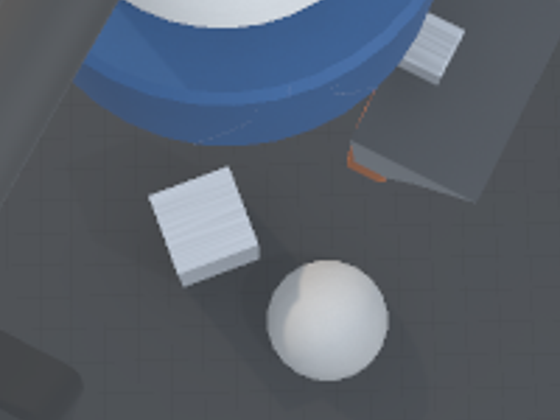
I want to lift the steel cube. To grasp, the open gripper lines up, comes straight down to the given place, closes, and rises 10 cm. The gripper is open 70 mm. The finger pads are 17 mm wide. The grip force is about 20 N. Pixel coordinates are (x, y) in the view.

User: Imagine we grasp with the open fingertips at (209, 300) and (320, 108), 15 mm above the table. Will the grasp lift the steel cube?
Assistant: No
